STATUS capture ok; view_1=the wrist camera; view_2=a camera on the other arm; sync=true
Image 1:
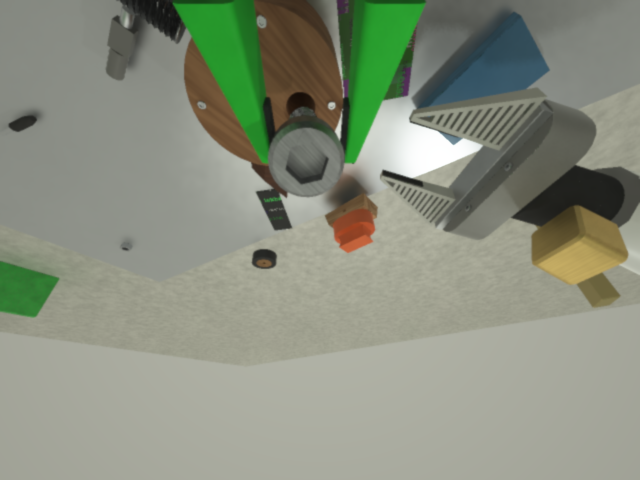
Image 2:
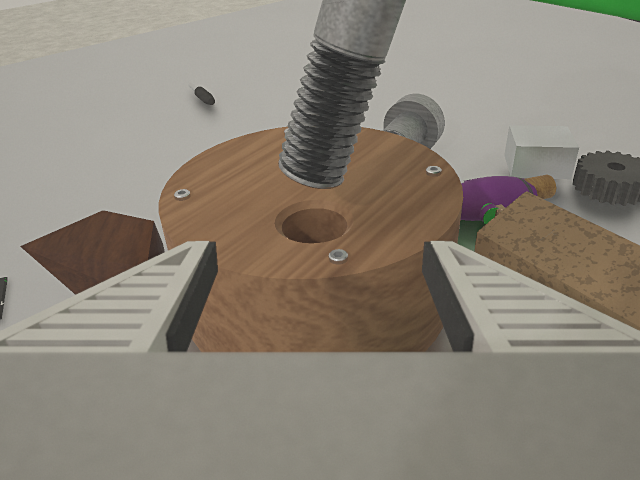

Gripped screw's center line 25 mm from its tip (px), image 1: [304, 133]
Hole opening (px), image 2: [314, 220]
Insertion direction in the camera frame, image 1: [-0.05, -0.82, 0.57]
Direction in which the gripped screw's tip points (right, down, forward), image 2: [-0.28, 0.81, 0.51]
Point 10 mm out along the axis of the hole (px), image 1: [300, 116]

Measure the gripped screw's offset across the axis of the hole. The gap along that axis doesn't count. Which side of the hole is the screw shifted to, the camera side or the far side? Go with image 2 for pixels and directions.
The camera side, 2 mm.
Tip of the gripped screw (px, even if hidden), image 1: [303, 123]
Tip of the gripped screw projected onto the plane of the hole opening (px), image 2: [312, 223]

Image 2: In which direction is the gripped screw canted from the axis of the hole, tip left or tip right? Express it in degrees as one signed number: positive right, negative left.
-18.7
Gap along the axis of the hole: 18 mm
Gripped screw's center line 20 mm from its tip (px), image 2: [330, 108]
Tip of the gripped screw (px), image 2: [310, 172]
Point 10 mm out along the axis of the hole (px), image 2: [312, 192]

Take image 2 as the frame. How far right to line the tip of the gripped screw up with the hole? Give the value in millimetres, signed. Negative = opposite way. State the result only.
0
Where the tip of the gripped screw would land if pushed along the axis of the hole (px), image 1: [303, 110]
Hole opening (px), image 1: [300, 109]

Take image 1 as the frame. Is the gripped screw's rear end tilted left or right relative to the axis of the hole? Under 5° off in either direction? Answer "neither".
neither

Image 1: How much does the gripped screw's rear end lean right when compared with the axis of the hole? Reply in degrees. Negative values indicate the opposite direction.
0.6

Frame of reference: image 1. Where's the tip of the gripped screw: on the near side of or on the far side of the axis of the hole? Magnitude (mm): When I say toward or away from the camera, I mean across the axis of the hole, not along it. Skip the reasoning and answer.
1 mm to the far side

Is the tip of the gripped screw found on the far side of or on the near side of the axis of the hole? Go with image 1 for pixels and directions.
Far side
